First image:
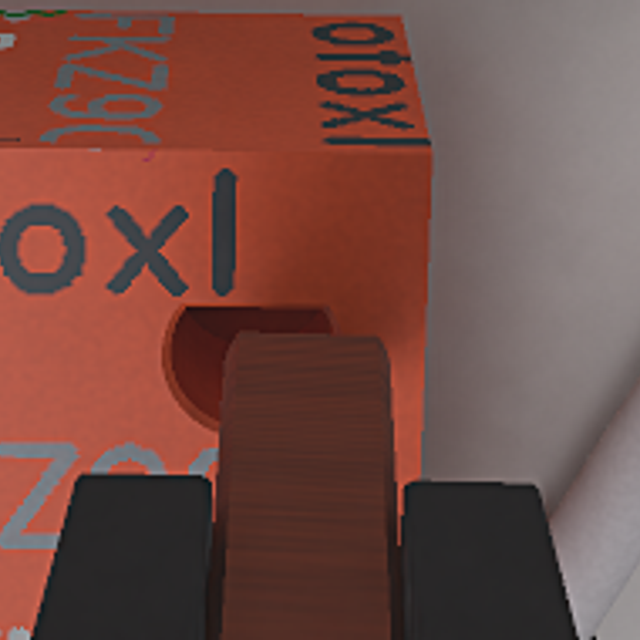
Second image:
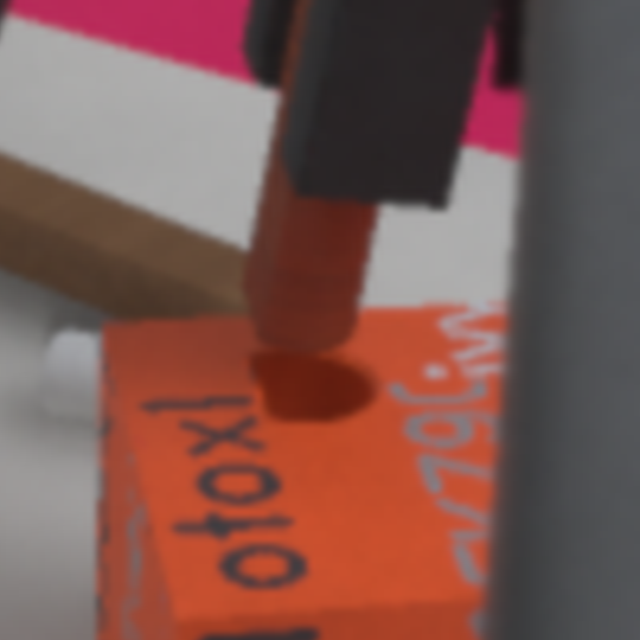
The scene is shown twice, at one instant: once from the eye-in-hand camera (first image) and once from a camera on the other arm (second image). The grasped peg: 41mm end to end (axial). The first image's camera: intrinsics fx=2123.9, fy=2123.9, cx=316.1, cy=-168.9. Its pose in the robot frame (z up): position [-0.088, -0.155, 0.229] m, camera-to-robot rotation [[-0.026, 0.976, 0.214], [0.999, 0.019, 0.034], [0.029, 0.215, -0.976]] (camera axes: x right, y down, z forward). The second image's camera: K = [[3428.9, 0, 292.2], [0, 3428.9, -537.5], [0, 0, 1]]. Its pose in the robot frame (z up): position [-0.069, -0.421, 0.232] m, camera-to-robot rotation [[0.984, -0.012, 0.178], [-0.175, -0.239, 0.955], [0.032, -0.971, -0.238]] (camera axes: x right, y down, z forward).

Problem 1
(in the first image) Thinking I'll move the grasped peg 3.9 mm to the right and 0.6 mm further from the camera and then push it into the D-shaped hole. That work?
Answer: Not yet. That move goes the wrong way. Swing the grasped peg's tail end 8 degrees nearer to the camera, pivoting on its leading end. Move the grasped peg 3.9 mm to the left and 0.6 mm further from the camera. Then push it straight in.
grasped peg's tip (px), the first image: (307, 374)
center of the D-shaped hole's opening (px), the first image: (253, 355)
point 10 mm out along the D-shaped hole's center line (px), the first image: (253, 420)
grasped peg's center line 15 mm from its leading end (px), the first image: (306, 509)
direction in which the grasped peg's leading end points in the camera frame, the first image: [0.00, -0.36, 0.93]
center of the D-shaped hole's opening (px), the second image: (302, 383)
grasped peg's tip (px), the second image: (287, 317)
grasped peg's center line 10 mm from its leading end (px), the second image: (308, 214)
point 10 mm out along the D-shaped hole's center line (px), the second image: (306, 279)
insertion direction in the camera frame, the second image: [-0.03, 0.97, 0.24]
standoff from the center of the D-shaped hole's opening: 4.4 mm
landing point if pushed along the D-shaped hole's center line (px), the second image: (286, 362)
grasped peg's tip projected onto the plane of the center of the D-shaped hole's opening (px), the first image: (305, 347)
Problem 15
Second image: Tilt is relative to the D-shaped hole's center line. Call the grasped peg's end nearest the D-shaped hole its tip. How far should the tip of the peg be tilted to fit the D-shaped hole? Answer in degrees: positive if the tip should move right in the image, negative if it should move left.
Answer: +9°
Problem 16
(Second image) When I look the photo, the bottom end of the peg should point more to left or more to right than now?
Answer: right
